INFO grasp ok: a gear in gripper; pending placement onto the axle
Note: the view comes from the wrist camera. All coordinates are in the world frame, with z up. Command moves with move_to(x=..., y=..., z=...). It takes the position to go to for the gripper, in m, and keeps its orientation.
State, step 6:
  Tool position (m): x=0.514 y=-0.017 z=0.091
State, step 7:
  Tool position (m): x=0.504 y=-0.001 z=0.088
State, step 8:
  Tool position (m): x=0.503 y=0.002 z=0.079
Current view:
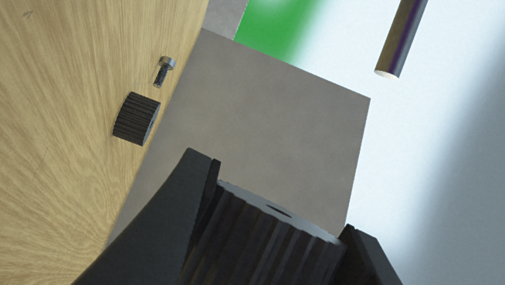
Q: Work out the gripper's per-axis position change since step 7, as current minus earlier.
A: x=-0.001 y=0.003 z=-0.009
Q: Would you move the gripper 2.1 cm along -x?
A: move_to(x=0.482, y=0.002, z=0.079)
